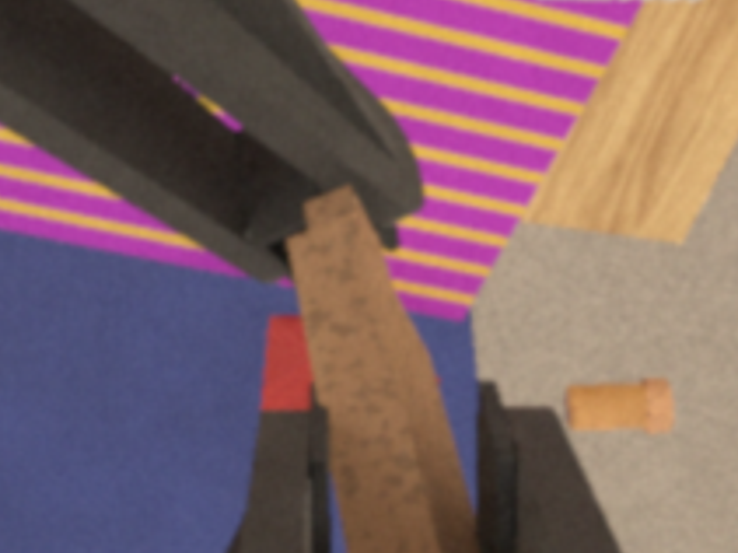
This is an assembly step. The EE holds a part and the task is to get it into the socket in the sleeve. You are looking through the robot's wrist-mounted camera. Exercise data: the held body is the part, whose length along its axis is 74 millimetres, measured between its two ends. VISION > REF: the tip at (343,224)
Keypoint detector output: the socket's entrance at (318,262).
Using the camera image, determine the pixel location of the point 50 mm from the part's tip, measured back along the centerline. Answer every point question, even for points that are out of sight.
(417,530)

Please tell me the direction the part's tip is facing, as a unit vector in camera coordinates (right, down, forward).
[-0.12, -0.60, 0.79]

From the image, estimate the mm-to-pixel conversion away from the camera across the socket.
5.1

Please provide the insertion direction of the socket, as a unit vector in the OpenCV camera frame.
[0.00, -0.68, 0.73]

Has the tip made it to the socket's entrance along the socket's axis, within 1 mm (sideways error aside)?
yes

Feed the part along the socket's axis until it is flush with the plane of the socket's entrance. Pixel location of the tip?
(343,219)

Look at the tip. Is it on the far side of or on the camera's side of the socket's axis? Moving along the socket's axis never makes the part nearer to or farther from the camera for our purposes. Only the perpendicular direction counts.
camera's side

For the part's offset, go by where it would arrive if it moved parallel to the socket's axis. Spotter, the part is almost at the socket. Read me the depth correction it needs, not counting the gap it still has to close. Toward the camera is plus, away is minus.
-8 mm

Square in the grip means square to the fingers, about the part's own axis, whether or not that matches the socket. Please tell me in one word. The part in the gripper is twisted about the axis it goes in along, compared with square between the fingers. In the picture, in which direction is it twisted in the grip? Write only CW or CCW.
CCW

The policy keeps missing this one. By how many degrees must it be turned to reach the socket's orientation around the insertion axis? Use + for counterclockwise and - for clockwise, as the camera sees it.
12°

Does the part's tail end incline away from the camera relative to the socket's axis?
no

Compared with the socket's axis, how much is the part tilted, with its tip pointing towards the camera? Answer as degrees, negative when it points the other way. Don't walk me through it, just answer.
-6

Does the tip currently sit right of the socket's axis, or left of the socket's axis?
right

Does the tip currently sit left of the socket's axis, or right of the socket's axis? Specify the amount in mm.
right, 3 mm

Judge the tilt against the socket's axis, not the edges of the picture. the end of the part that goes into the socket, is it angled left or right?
left
